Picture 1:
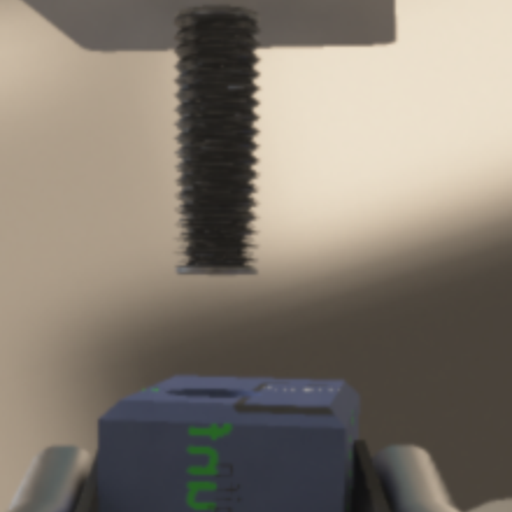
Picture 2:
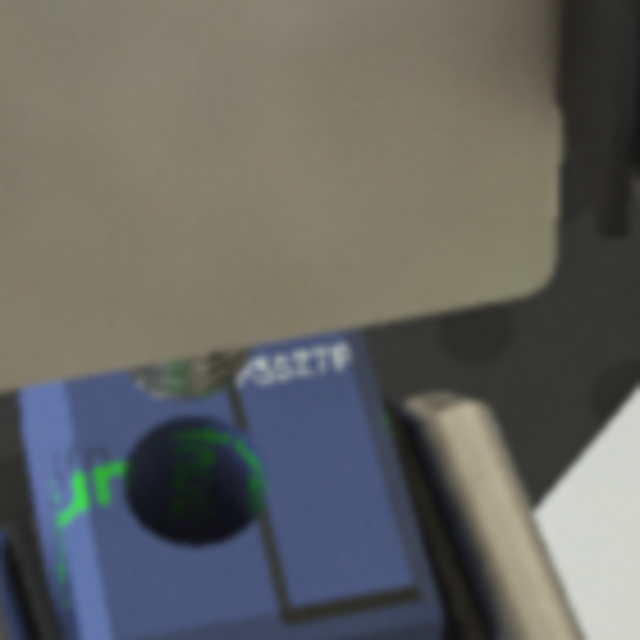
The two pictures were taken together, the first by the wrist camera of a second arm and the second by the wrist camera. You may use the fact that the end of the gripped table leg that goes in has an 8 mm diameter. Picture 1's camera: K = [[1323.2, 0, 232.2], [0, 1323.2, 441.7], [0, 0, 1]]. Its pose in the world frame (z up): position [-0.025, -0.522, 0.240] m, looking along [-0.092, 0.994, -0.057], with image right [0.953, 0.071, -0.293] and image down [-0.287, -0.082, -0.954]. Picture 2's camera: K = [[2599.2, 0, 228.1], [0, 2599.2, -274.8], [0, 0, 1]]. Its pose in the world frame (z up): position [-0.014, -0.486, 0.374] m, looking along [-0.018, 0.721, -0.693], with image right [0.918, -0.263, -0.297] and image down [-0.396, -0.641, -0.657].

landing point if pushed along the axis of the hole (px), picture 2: (183, 443)
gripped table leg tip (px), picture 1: (217, 274)
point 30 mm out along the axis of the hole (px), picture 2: (202, 178)

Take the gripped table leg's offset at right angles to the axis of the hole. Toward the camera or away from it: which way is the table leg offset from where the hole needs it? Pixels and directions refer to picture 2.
Away

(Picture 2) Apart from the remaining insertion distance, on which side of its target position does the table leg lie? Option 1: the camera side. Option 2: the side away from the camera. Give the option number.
2
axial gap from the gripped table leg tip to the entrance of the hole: 10.7 mm

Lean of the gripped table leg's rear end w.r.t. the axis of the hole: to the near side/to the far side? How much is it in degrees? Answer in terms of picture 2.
far side, 1°

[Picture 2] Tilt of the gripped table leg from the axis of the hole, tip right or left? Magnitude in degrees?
right, 1°
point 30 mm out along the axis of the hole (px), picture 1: (219, 53)
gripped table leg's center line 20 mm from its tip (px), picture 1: (217, 50)
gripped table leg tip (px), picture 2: (185, 345)
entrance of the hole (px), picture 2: (195, 480)
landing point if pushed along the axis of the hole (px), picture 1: (214, 390)
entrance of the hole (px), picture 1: (213, 392)
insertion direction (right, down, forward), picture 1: [-0.02, 0.99, 0.13]
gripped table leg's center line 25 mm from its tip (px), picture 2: (176, 65)

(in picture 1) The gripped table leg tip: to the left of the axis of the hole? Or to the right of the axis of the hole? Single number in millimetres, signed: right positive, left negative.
0.1
